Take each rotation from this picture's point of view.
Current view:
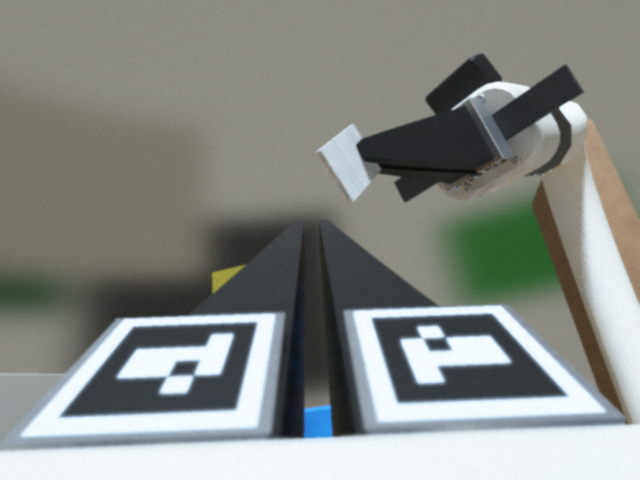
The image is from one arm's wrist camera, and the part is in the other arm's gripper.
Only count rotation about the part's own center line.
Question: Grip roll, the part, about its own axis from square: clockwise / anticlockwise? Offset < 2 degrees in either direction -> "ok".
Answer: Clockwise
